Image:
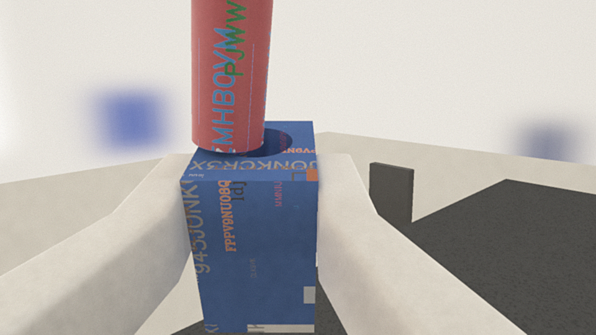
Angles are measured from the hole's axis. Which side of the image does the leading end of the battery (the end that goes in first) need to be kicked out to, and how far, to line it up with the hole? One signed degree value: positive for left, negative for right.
-7°
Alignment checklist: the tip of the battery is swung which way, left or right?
left
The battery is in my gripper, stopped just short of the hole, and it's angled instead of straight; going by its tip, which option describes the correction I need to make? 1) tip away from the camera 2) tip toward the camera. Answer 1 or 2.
1
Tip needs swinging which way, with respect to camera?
Away from the camera.
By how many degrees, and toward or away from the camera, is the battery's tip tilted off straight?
5 degrees, toward the camera.
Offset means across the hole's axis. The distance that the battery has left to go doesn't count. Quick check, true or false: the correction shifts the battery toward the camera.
False
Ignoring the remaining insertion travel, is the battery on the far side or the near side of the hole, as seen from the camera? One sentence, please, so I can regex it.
It is on the near side.
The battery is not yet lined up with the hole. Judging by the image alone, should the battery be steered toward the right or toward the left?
Toward the right
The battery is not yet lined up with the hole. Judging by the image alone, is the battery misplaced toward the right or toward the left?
Toward the left
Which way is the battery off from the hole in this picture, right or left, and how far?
Left, 7.7 mm
